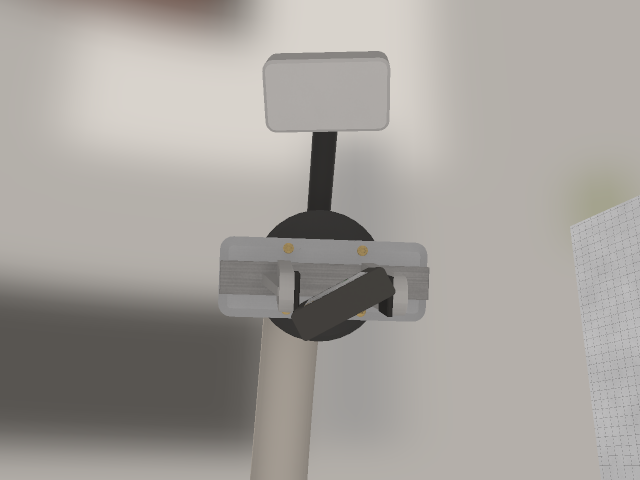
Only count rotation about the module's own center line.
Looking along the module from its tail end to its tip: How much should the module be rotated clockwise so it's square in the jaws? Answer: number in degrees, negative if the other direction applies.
-30

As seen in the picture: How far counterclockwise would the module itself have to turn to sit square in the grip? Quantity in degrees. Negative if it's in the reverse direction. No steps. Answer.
-30
